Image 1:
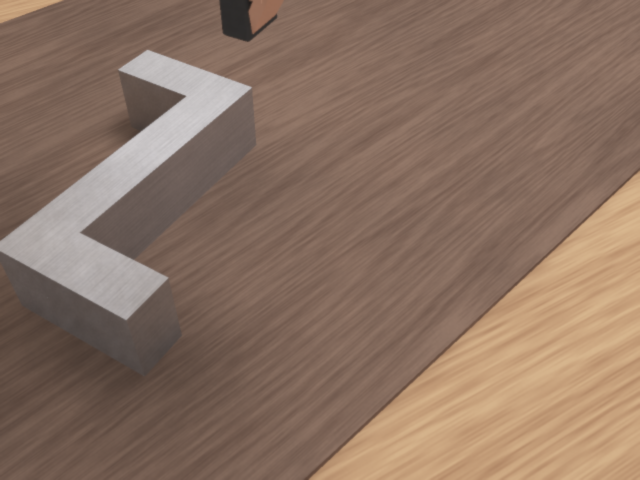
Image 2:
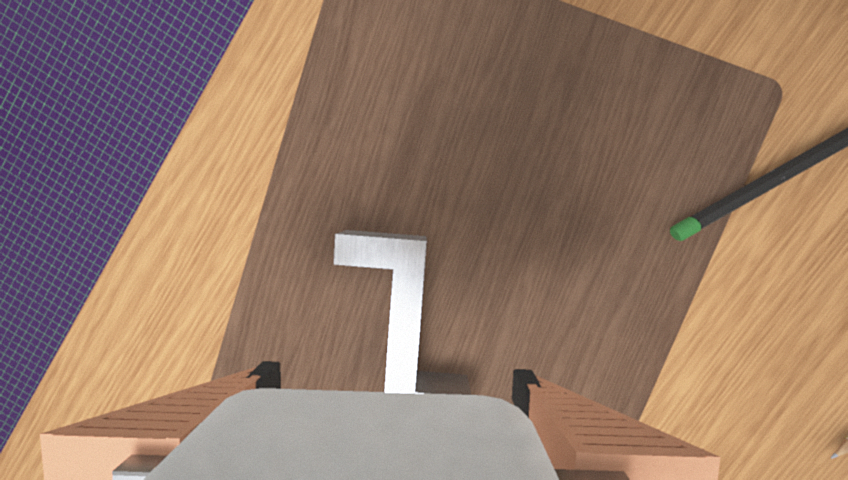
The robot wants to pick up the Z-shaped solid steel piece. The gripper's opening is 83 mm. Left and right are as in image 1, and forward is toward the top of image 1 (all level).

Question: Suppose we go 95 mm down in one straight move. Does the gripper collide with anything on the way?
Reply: Yes
